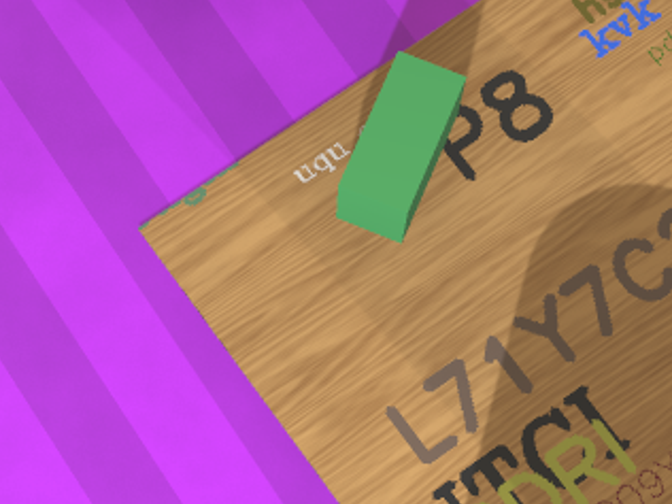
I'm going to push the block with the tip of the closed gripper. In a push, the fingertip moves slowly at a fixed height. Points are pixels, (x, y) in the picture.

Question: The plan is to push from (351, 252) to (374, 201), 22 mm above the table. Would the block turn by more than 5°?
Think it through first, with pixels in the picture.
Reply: In the picture, it goes mostly up.
The center of mass is at (400, 148). Projected to the push's height, it's at (401, 141).
The push's line passes through the center of mass.
Pushing up, through the center of mass, slides it with almost no turn.
Answer: No.
